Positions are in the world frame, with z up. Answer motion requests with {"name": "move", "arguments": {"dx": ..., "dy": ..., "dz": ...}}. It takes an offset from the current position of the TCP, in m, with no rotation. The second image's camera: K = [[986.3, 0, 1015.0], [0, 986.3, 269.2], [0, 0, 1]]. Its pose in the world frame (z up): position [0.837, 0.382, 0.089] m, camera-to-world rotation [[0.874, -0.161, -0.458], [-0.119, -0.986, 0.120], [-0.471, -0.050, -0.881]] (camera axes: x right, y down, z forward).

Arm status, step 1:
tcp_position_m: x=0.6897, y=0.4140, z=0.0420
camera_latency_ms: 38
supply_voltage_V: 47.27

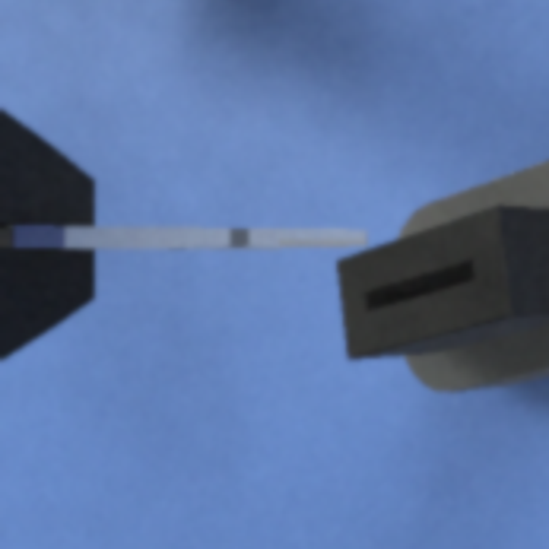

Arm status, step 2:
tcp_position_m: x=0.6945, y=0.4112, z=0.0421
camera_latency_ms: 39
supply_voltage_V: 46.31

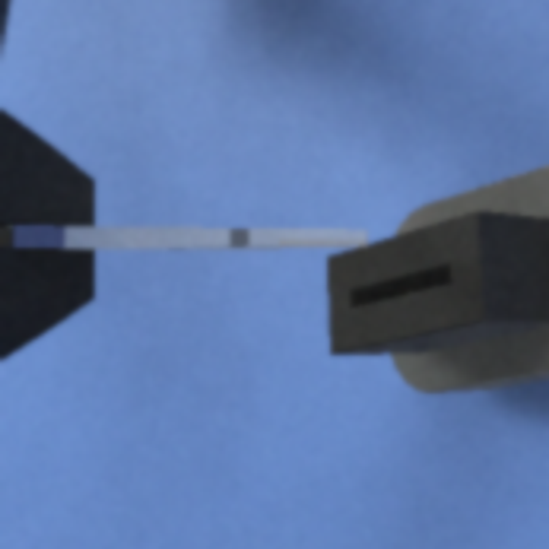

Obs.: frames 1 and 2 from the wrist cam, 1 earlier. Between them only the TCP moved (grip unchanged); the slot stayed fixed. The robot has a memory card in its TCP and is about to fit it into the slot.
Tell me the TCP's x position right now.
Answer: 0.6945 m

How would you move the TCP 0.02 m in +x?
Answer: {"name": "move", "arguments": {"dx": 0.0200, "dy": 0.0000, "dz": 0.0000}}

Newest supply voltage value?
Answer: 46.31 V

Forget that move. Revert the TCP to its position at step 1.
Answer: {"name": "move", "arguments": {"dx": -0.0048, "dy": 0.0028, "dz": -0.0001}}
